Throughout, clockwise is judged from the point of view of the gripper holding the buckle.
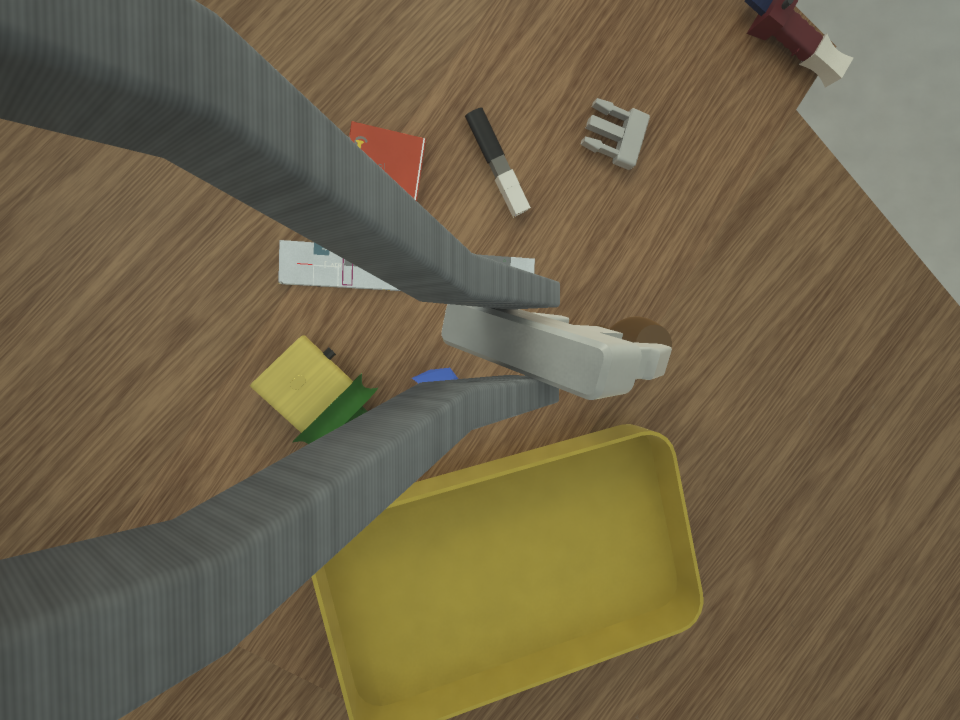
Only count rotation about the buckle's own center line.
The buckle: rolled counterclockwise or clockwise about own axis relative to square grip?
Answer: Clockwise
